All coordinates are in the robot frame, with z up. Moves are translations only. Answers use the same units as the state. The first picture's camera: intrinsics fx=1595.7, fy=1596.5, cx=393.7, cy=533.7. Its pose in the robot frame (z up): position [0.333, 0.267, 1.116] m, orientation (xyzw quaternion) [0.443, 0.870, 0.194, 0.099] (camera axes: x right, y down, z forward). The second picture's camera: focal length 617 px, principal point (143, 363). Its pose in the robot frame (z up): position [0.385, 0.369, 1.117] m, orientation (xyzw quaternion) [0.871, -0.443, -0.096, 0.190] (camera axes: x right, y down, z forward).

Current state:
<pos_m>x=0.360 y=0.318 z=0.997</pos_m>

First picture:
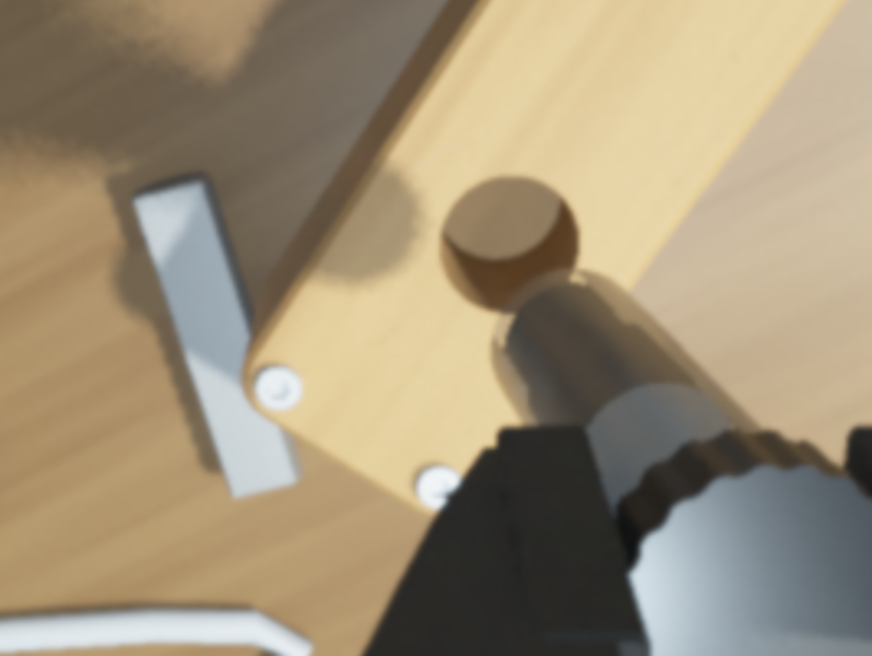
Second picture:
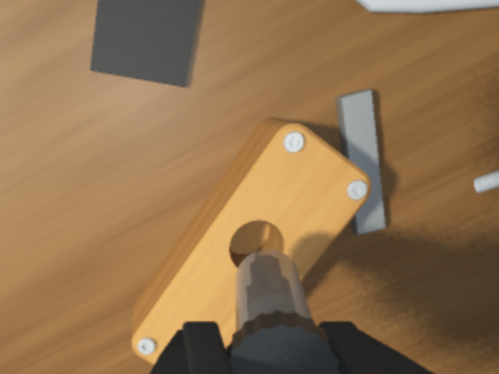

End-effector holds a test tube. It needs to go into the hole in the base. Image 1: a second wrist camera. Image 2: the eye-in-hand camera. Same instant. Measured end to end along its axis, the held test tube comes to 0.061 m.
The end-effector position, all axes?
x=0.360 y=0.318 z=0.997
